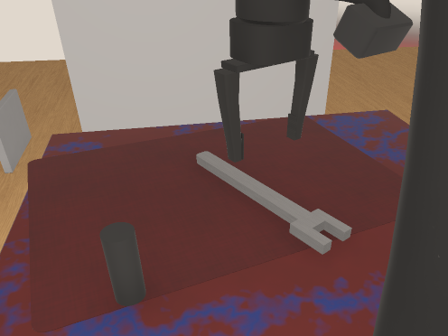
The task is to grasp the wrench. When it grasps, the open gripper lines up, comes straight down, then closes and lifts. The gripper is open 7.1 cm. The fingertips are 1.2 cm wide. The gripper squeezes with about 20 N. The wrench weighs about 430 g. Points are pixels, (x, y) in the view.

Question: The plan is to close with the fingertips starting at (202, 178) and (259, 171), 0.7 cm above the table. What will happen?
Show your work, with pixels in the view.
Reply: Way in: clear.
The fingers overlap it by 0.4 cm from their tips.
Width at the pads: 2.5 cm
Once gripped, the pads press on it about 25° from head-on.
Weight: about 430 g
Center of mass: (264, 195), 5.7 cm horizontally from the middle of where it's gripped
That's more twist than the pads can resist.
Answer: It swings in the fingers, since they grip too far from its center of mass.
